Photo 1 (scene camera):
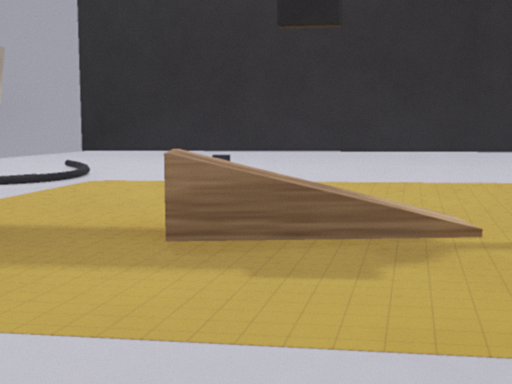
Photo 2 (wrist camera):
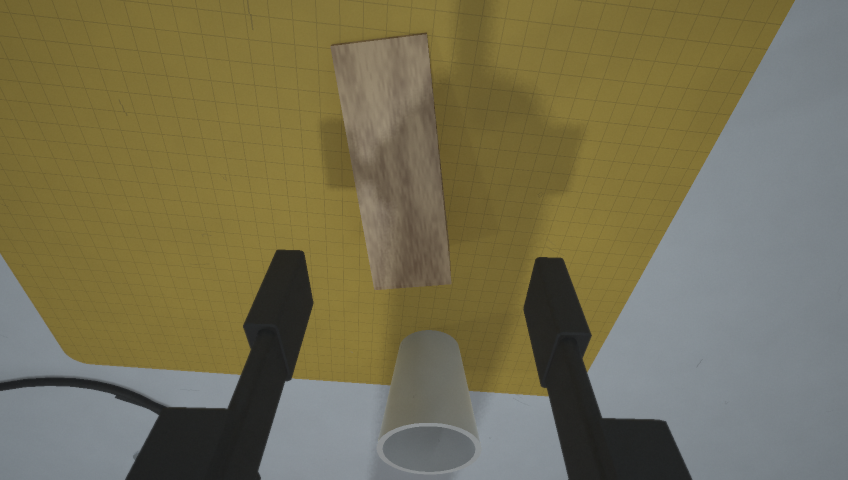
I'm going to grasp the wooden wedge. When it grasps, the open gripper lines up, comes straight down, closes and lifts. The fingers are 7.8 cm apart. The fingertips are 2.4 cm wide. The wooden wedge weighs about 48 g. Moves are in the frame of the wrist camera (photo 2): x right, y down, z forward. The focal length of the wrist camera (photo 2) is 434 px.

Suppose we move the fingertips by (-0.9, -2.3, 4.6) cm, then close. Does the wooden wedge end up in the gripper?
No.

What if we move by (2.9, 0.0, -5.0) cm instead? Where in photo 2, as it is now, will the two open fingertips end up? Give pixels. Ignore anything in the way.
(376, 297) and (700, 306)

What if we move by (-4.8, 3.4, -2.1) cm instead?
(135, 396) and (390, 402)

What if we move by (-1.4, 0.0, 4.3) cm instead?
(304, 270) and (475, 274)

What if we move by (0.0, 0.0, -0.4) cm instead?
(306, 279) and (531, 285)

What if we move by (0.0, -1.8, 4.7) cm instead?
(336, 230) and (504, 234)

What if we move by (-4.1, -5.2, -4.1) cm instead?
(112, 93) and (409, 102)

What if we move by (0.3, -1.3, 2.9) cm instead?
(335, 241) and (519, 246)

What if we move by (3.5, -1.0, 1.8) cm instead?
(410, 249) and (607, 254)
